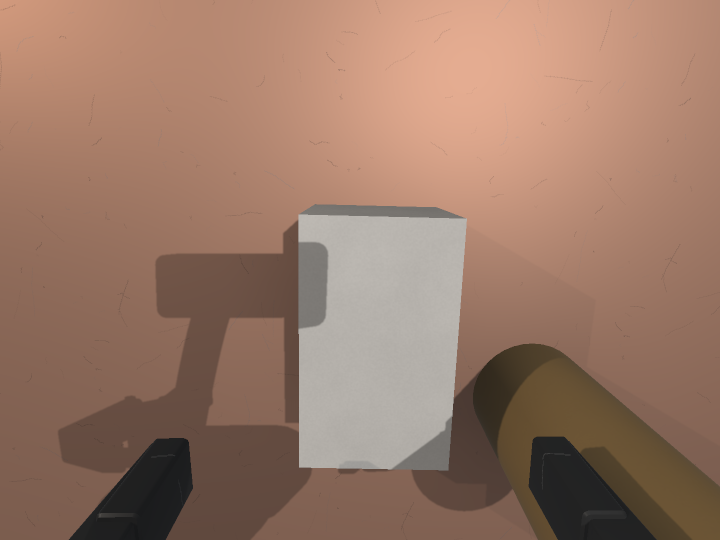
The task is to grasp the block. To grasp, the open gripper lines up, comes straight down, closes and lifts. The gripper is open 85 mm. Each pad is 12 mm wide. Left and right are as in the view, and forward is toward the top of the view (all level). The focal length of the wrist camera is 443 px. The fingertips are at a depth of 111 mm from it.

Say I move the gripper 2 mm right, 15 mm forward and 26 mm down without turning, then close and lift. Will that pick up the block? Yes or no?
No
